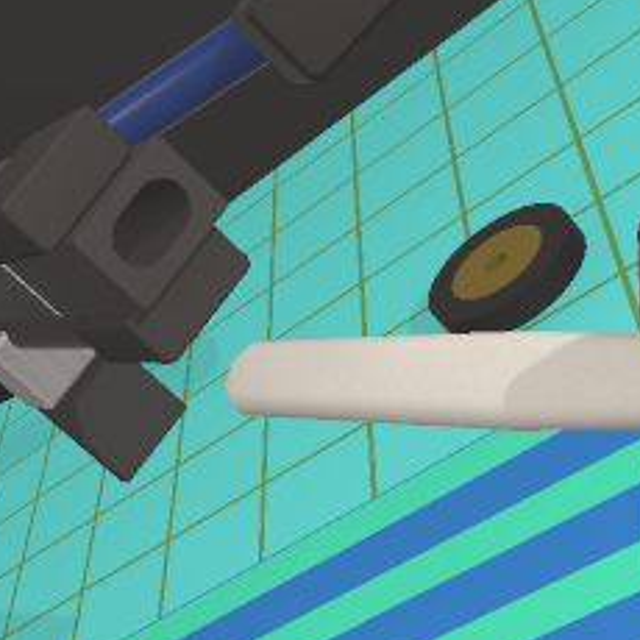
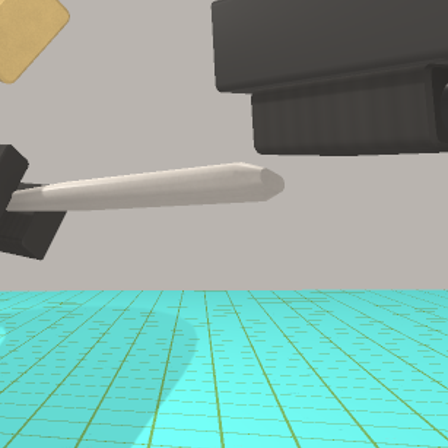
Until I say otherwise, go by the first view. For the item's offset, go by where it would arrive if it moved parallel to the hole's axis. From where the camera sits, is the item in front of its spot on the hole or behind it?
behind
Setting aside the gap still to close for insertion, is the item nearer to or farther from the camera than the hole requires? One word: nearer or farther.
farther
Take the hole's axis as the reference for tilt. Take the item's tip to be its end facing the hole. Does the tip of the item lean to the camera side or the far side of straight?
It leans to the camera side, by 6°.
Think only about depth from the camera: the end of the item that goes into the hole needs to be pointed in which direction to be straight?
Away from the camera
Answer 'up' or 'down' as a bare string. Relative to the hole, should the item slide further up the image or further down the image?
up
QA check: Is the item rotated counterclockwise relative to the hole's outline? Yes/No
Yes
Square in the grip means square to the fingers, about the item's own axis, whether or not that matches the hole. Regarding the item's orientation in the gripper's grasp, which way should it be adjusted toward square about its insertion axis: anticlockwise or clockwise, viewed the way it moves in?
Anticlockwise
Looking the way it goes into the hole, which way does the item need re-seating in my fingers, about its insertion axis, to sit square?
Counterclockwise
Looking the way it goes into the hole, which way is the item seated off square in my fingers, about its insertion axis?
Clockwise
